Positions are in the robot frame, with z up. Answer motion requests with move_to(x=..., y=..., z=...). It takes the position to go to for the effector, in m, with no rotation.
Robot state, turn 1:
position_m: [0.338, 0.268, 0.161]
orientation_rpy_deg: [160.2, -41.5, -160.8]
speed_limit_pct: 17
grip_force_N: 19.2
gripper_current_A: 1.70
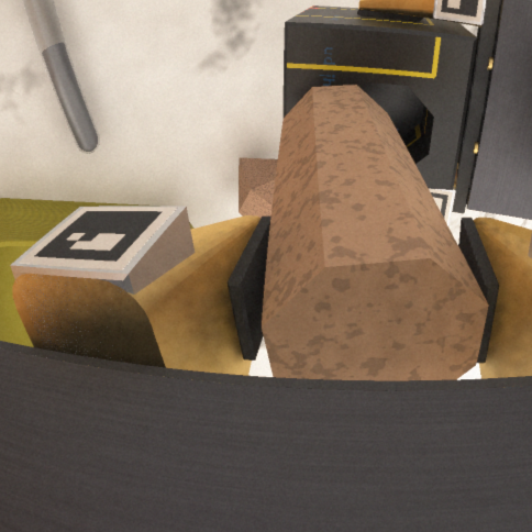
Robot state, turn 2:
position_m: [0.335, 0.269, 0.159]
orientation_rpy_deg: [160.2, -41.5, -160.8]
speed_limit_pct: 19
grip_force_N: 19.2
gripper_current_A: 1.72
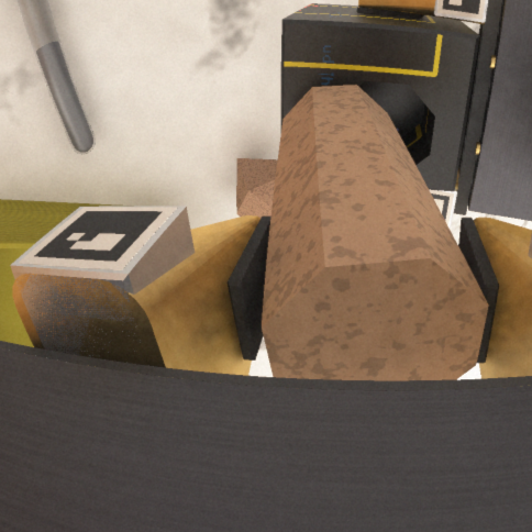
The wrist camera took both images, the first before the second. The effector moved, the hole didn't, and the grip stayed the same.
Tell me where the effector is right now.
[0.335, 0.269, 0.159]
